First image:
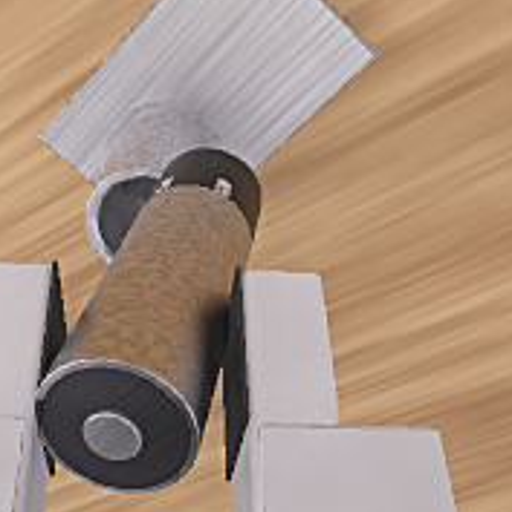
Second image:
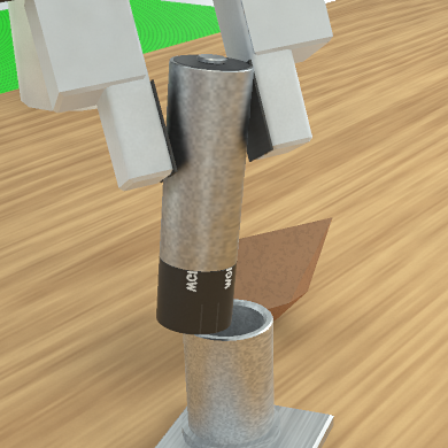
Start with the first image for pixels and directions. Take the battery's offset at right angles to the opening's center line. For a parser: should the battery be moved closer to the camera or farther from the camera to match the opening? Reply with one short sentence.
It should be moved farther from the camera.
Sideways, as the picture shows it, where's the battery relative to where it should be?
Too far right
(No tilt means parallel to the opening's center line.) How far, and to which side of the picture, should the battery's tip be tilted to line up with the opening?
7° to the left
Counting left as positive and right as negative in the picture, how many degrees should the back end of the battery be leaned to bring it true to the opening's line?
-7°
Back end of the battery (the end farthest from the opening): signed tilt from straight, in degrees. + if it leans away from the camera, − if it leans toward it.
2°
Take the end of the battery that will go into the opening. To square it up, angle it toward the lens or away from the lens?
Away from the lens
